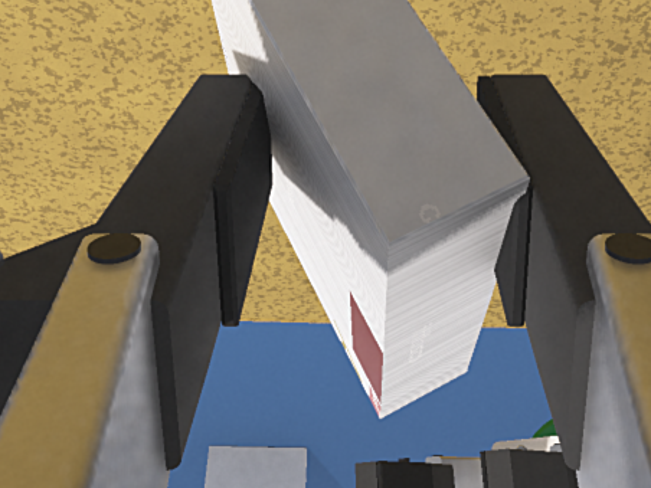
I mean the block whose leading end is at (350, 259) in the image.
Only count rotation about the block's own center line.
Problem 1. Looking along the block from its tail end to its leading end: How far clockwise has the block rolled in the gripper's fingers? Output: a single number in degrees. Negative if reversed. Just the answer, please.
-27.6
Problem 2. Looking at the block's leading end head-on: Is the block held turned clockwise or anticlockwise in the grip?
Clockwise
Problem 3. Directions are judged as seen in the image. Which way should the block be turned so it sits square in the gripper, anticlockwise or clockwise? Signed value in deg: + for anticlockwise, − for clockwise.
-27.6
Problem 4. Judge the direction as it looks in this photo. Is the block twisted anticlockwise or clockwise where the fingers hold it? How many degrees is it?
27.6° anticlockwise
